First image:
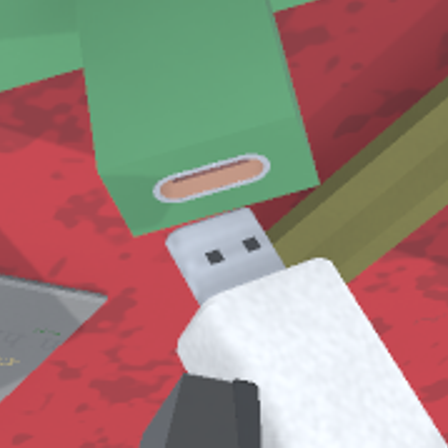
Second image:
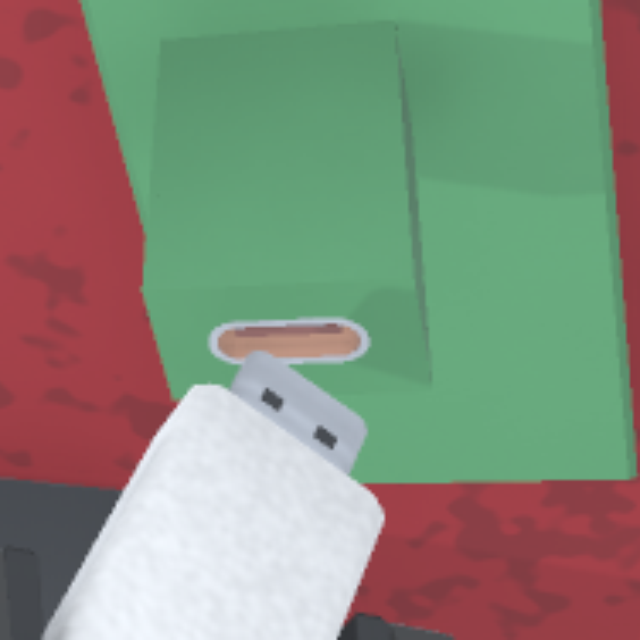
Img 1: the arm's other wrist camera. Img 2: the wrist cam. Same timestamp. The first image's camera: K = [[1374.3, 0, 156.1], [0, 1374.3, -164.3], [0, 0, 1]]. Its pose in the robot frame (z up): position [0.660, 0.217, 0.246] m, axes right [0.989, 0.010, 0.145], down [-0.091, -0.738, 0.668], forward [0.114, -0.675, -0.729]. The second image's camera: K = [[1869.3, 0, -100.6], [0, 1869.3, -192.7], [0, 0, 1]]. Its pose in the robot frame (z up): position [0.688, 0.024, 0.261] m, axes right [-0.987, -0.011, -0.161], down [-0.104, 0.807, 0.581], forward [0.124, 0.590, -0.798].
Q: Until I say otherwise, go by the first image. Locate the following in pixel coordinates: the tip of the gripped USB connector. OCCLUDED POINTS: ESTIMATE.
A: (207, 224)
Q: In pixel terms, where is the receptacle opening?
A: (211, 178)
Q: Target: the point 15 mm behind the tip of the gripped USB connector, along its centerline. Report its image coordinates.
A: (305, 393)
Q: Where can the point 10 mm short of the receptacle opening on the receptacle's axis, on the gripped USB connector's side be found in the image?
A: (234, 288)
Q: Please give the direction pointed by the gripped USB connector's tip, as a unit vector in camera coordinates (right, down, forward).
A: [-0.47, -0.68, 0.56]
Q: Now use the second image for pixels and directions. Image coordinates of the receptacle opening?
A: (288, 341)
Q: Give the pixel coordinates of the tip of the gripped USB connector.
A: (306, 393)
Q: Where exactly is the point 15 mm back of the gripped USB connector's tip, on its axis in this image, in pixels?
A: (220, 571)
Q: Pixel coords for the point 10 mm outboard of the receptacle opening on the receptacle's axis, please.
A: (288, 479)
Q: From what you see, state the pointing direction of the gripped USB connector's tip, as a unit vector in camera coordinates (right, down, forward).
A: [0.48, -0.41, 0.77]
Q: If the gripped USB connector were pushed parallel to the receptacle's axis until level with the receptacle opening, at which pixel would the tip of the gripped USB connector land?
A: (305, 341)
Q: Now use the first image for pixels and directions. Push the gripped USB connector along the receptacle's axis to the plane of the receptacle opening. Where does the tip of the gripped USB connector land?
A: (198, 182)
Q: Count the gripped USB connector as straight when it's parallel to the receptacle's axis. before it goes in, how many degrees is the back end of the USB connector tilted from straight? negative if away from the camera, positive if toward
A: -10°
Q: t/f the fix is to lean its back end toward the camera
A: true
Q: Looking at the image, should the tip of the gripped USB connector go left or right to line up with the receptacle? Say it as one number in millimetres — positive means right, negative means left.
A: 1.1
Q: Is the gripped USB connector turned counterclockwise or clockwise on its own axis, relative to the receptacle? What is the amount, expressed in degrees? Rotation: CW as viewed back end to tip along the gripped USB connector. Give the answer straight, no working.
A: clockwise, 34 degrees
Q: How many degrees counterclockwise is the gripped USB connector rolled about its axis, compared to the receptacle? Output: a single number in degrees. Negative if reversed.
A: -34
